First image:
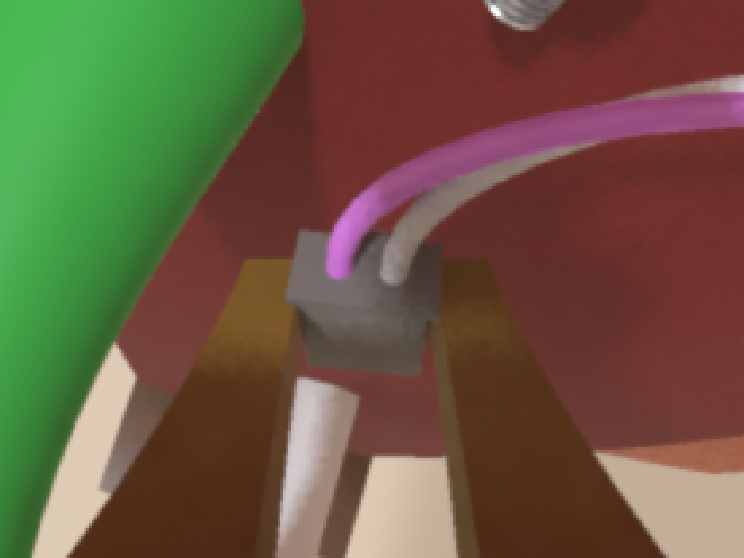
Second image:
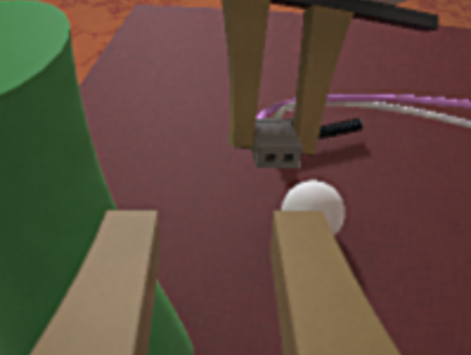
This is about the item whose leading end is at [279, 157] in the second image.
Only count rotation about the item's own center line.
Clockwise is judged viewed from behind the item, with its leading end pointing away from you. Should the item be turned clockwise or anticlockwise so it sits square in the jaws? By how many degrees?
anticlockwise, 6.3°
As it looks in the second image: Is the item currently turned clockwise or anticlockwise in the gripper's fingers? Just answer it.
anticlockwise
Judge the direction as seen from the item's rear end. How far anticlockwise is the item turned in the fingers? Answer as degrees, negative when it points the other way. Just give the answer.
-6.3
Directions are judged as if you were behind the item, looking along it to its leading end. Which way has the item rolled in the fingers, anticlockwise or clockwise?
clockwise
